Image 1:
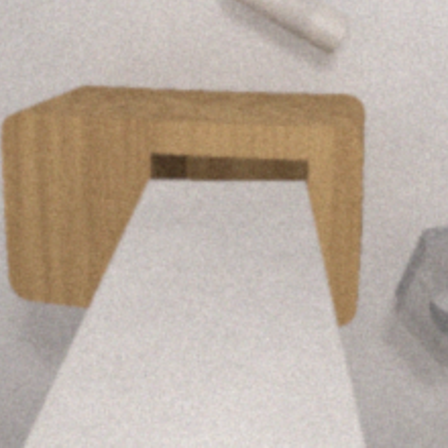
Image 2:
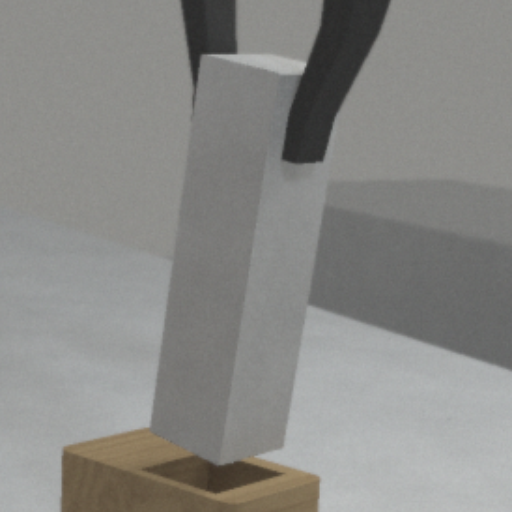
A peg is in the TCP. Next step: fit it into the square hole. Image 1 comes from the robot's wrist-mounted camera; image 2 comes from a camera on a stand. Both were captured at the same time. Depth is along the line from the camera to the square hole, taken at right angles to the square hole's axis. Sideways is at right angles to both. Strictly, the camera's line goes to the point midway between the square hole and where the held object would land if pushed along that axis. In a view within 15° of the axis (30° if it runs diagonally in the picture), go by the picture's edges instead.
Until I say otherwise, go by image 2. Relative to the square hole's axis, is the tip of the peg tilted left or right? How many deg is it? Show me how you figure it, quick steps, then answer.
Tip at [216, 440]
50 mm back along its center line: [235, 313]
If it were straight, that would be at [222, 308]
The difference has a component of 13.8 px right
At about 2.74 px/mm, that's 13.8 / 2.74 = 5.0 mm
Its tail end leans asin(5.0 / 50) = 6° that way, so its tip points left
Answer: left, 6°

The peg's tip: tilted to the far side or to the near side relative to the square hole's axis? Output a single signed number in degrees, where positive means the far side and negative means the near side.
6

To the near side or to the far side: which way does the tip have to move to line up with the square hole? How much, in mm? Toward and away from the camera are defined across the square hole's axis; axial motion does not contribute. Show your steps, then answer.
Image 2: tip at [216, 440], square hole at [212, 471]
Image 1: tip at [227, 252], square hole at [228, 232]
Let g be the gap along the axis, d the offset away from image 2's camera, and s the offset to the right in image 2
s ≈ 1.0 mm
In image 2 it looks 11.5 mm out along the axis: 0.96 g + 0.29 d = 11.5
In image 1 it looks 2.2 mm across the axis (right is positive): -0.94 d + 0.35 s = 2.2
Solving: g = 12.6 mm, d = -2.0 mm
Answer: far side, 2.0 mm
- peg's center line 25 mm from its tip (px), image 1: [223, 294]
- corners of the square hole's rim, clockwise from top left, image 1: [150, 152], [308, 160], [305, 308], [153, 298]
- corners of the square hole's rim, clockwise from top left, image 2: [138, 469], [209, 451], [285, 474], [215, 494]
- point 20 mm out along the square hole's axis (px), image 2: [214, 420]
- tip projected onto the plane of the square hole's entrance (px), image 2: [214, 473]
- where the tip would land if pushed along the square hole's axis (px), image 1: [236, 236]
